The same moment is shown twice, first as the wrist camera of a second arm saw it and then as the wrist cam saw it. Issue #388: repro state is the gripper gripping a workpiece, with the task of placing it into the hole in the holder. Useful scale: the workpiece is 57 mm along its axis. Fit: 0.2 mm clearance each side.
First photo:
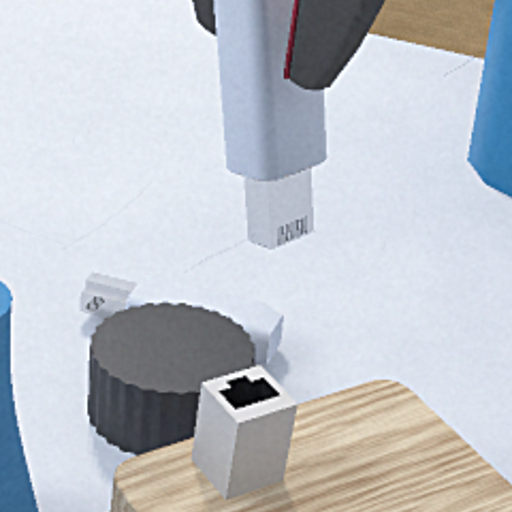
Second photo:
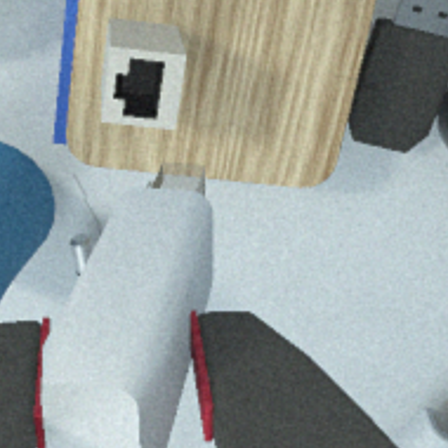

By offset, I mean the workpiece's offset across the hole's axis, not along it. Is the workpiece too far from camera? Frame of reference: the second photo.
Yes
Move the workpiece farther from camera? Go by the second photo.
No
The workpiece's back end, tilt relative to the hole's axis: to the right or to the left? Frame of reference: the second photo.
Left
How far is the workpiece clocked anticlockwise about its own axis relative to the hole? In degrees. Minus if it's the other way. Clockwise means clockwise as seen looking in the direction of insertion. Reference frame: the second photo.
9.0
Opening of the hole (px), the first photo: [249, 393]
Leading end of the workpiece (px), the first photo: [281, 237]
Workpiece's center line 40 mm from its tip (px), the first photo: [269, 37]
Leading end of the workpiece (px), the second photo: [184, 196]
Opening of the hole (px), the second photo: [143, 89]
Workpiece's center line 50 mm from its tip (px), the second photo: [107, 395]
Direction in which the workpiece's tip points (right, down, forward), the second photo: [0.19, -0.48, 0.86]
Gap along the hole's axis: 0.044 m
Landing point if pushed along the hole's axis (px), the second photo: [165, 102]
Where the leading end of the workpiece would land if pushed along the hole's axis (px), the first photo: [252, 408]
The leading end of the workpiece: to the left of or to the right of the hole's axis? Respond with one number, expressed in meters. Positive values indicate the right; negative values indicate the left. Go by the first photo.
0.001
